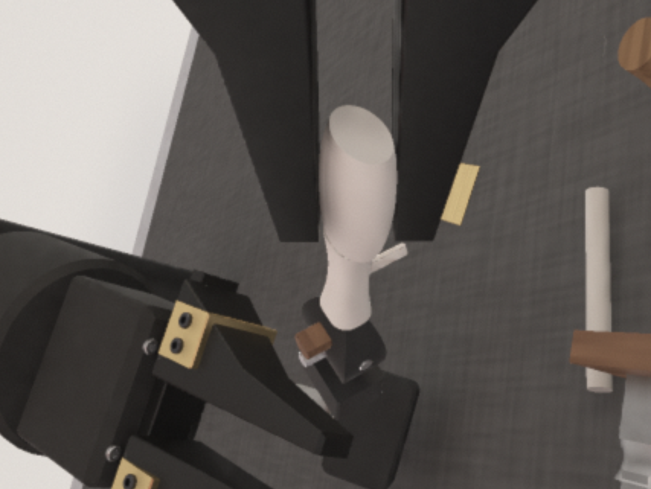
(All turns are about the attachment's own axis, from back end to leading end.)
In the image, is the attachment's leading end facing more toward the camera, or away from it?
Away
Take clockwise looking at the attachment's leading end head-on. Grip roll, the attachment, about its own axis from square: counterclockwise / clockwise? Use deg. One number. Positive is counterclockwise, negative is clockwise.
-31
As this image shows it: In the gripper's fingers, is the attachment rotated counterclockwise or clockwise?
Counterclockwise
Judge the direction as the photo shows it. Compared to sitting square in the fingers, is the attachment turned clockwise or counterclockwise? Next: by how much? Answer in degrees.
Counterclockwise, 31 deg
